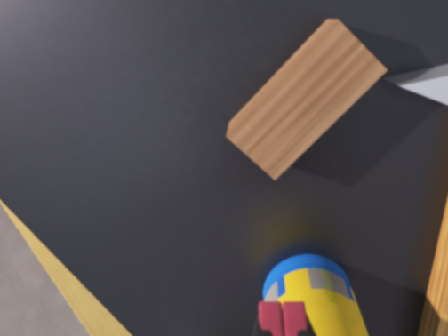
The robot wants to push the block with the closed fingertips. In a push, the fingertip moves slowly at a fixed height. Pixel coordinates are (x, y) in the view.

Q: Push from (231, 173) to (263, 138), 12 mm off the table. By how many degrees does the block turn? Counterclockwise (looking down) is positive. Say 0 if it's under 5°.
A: 0
